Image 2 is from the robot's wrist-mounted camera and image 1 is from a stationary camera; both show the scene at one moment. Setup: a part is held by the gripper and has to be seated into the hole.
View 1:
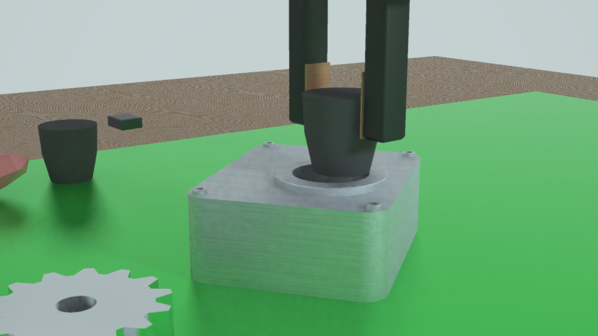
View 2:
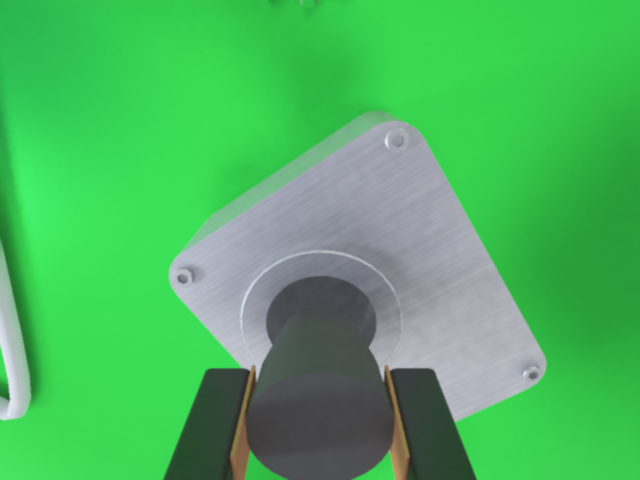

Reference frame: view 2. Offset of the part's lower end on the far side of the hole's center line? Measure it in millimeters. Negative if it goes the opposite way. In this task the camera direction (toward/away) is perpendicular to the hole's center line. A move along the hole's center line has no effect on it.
5

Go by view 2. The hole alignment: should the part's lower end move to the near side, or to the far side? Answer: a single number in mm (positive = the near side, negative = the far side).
5
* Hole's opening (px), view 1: (330, 172)
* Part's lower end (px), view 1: (341, 170)
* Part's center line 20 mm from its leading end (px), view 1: (342, 119)
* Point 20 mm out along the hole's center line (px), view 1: (331, 121)
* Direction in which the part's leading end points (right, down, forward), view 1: [0.00, 0.97, 0.24]
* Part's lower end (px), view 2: (320, 342)
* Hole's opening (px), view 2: (321, 325)
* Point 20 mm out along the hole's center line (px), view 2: (320, 376)
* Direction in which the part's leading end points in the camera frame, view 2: [0.00, -0.37, 0.93]
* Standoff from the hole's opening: 0 mm
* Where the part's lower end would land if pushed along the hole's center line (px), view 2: (320, 341)
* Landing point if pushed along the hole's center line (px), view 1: (341, 170)
